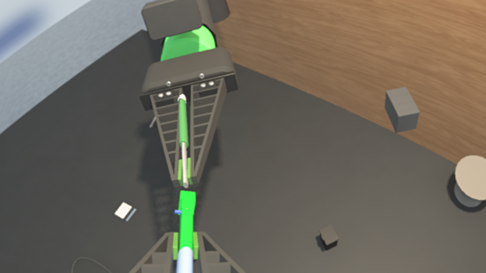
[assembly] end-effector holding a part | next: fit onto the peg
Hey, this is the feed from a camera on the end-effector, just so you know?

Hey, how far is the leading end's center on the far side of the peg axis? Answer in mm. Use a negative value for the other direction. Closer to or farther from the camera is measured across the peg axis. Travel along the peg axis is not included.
3.2

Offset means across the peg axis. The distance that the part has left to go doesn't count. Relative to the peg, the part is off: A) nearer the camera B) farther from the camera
B

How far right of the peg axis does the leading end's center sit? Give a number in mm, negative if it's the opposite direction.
0.5

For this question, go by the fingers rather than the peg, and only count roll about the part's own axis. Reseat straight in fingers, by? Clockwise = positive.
-7.8°

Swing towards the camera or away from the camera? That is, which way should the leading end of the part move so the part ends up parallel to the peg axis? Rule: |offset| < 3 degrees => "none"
towards

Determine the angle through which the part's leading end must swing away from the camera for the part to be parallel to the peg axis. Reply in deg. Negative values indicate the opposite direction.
-16.2

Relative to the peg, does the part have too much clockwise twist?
Yes.

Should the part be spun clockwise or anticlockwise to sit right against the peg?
anticlockwise

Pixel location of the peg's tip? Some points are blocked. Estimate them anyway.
(185, 185)

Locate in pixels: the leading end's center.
(186, 199)

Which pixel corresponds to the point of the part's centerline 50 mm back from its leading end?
(185, 248)

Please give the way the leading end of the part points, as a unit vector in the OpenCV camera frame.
[0.03, -0.28, 0.96]

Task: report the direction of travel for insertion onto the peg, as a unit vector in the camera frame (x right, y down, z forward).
[-0.02, -0.54, 0.84]

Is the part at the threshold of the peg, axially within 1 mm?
no

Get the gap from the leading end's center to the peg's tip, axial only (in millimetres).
9.8 mm

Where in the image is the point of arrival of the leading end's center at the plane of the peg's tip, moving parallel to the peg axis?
(186, 188)

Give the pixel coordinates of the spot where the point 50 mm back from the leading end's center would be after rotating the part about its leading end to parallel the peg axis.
(189, 265)
